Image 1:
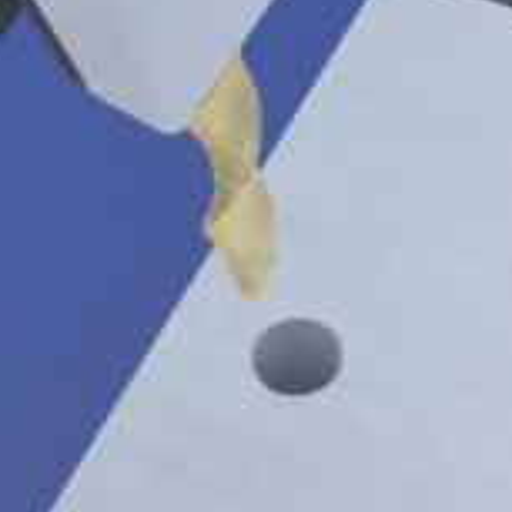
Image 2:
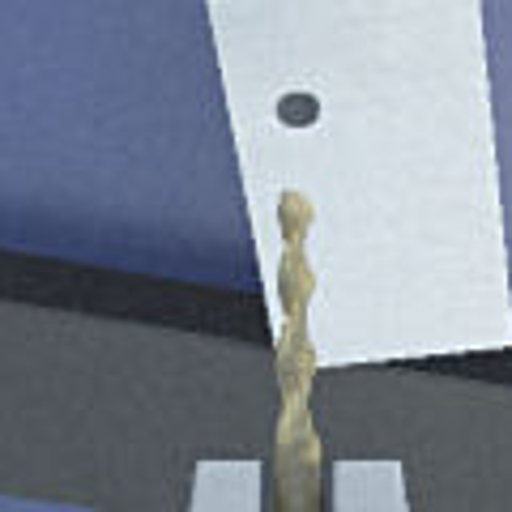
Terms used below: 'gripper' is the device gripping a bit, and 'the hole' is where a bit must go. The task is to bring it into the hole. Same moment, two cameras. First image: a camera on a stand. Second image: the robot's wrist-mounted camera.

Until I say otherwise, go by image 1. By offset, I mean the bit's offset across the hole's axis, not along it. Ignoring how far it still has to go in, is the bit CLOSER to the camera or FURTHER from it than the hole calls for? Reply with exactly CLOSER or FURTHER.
CLOSER
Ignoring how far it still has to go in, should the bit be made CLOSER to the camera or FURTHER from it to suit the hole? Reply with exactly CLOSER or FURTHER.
FURTHER
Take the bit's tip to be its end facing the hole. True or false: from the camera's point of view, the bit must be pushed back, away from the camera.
True
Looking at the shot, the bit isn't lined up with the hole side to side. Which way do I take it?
Right
